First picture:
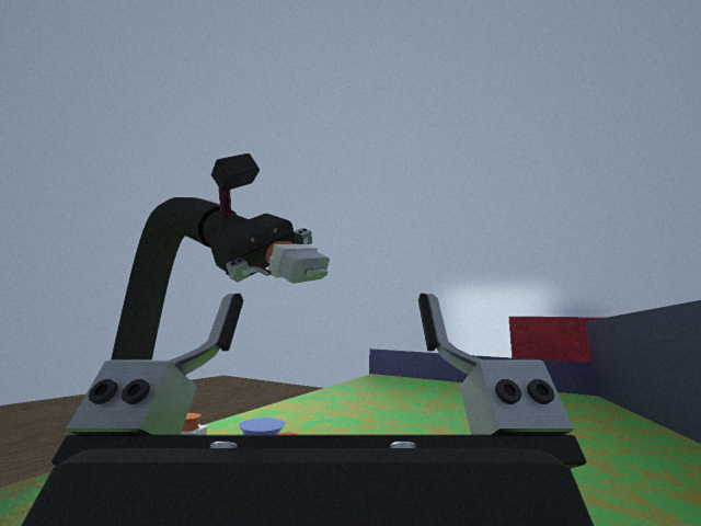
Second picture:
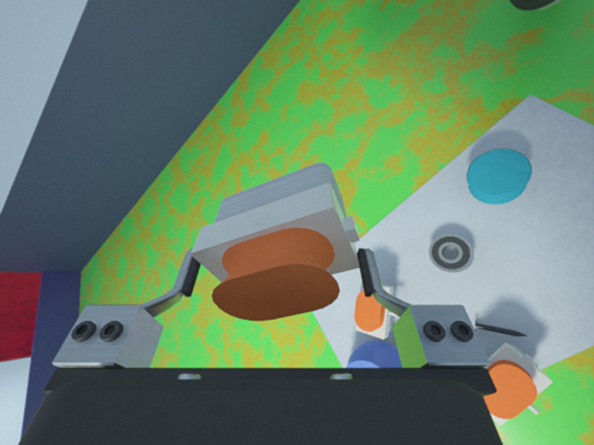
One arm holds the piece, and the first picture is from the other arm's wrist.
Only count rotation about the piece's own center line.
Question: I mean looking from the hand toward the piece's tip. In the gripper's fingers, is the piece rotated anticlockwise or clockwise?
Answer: Anticlockwise
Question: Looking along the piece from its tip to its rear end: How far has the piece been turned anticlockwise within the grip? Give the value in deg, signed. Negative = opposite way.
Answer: -23
